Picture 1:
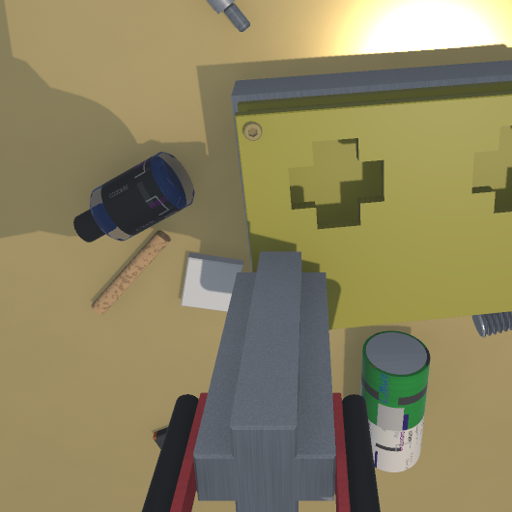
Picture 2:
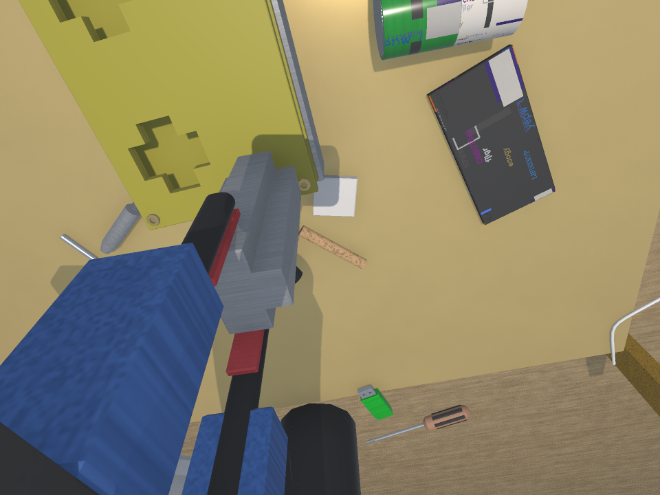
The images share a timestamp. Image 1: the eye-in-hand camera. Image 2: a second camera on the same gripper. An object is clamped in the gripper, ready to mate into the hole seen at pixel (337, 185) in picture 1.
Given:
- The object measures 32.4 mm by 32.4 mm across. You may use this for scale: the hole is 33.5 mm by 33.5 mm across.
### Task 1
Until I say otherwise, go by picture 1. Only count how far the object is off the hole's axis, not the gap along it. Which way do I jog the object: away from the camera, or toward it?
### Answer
toward

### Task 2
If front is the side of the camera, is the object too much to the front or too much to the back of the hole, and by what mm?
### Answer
Too much to the back, 36.5 mm.

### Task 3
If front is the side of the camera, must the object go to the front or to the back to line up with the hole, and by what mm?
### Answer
To the front, 36.5 mm.

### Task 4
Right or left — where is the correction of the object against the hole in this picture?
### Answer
Right

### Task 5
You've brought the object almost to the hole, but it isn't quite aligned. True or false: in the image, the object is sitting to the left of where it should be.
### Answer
True

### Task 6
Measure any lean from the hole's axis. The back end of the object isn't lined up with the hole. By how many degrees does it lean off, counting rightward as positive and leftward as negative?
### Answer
-5°

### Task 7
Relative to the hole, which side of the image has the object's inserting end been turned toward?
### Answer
Right

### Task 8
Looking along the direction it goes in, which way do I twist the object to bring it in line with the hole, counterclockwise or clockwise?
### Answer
Twist it 3° counterclockwise.

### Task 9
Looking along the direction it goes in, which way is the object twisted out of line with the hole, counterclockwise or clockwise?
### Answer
It's twisted 3° clockwise out of line.
